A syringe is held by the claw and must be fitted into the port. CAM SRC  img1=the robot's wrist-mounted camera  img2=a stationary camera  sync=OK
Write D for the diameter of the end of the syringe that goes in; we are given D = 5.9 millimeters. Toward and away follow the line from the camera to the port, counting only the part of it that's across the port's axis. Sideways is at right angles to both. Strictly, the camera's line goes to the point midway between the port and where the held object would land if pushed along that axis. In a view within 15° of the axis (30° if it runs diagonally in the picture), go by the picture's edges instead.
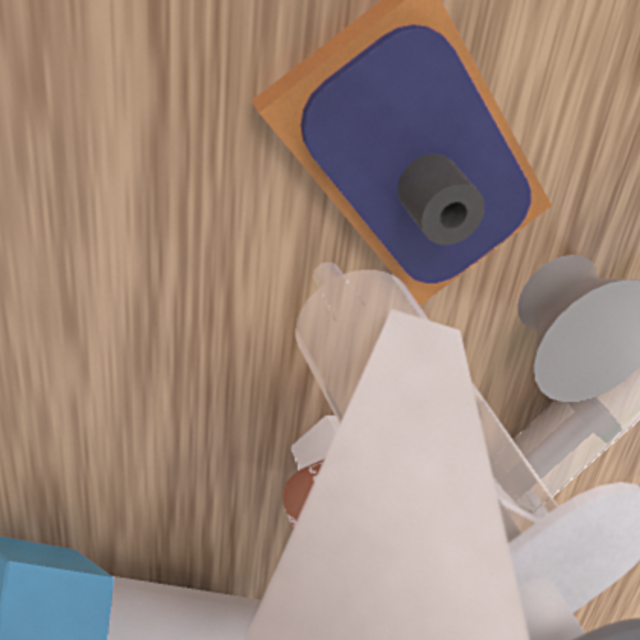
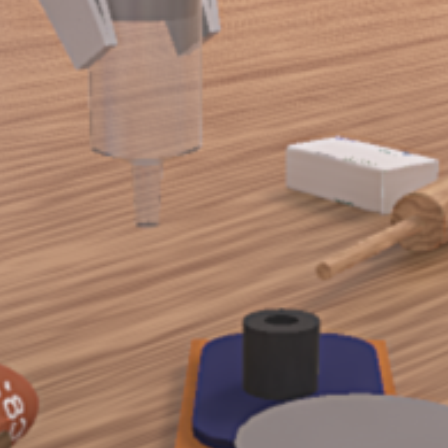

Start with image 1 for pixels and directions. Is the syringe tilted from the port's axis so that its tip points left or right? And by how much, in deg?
0°
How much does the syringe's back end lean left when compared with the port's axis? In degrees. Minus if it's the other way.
0
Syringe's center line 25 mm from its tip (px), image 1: (377, 356)
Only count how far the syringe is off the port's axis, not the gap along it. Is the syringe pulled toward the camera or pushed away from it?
pulled
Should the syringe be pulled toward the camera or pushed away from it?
pushed
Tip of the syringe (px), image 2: (147, 225)
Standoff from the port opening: 12.8 mm
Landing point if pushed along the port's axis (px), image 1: (303, 235)
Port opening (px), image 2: (281, 320)
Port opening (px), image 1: (453, 215)
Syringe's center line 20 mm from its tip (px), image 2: (145, 119)
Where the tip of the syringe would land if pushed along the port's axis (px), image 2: (148, 290)
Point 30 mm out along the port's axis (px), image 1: (522, 298)
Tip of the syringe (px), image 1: (325, 273)
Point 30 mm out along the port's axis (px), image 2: (284, 155)
